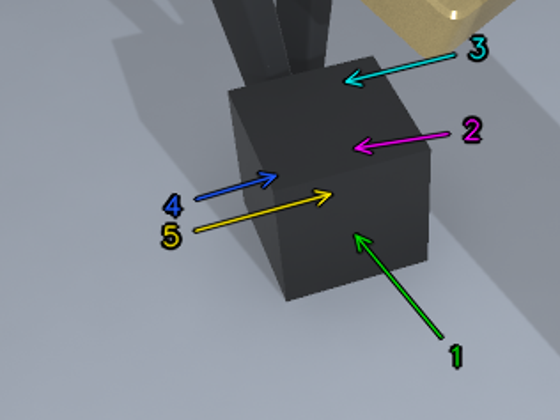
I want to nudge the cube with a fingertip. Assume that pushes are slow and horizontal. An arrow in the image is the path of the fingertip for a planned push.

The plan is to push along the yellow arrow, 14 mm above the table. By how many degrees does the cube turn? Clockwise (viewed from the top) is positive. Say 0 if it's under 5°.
23
